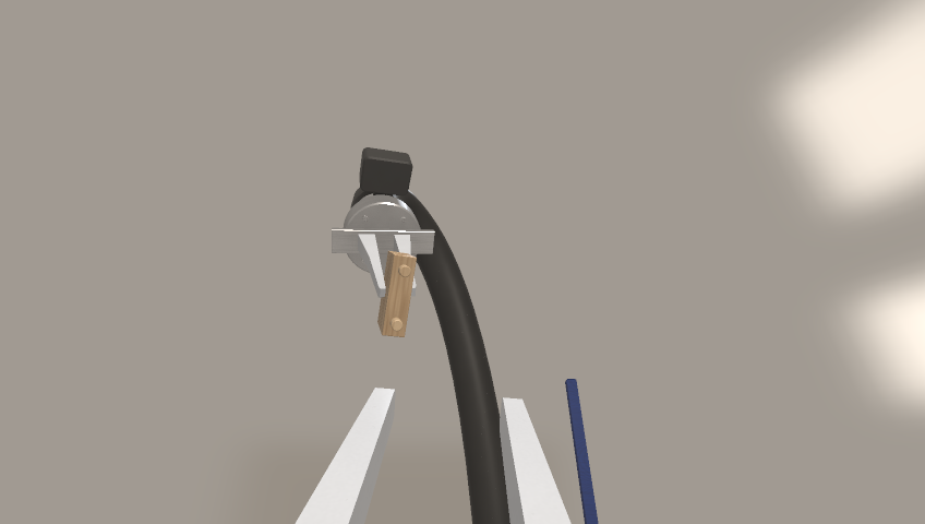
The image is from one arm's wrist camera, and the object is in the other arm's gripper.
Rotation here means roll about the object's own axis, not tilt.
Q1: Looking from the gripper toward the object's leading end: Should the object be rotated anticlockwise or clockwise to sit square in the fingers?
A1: Clockwise

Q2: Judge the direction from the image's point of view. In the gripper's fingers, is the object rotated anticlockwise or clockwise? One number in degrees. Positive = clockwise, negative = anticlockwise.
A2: 8
